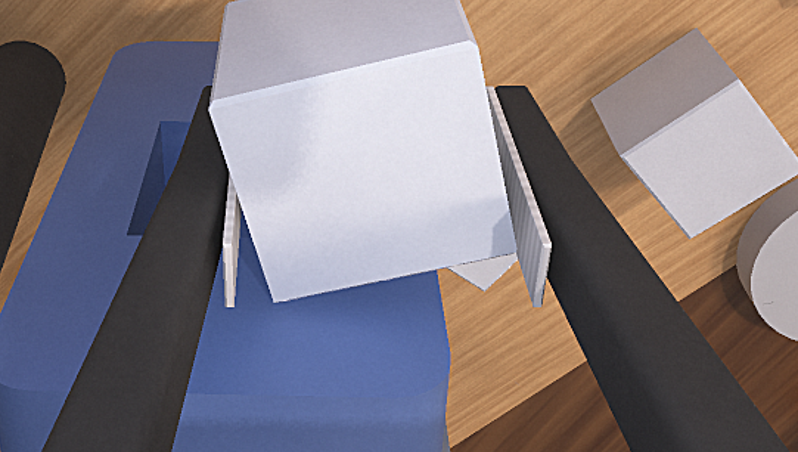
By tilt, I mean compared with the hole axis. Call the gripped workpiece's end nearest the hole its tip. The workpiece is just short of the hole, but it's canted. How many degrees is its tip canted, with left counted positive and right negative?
-15°

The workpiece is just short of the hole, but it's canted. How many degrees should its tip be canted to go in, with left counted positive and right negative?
+15°

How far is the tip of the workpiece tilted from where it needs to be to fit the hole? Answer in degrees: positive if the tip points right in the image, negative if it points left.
+15°

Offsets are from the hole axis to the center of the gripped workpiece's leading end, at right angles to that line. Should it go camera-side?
No.

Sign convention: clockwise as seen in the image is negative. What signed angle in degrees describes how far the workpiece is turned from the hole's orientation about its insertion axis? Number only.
2

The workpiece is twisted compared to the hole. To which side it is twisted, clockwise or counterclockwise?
Counterclockwise

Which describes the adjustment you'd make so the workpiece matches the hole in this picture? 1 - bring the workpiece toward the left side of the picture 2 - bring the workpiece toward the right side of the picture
1

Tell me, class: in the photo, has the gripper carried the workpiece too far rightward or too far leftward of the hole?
It has carried it too far rightward.
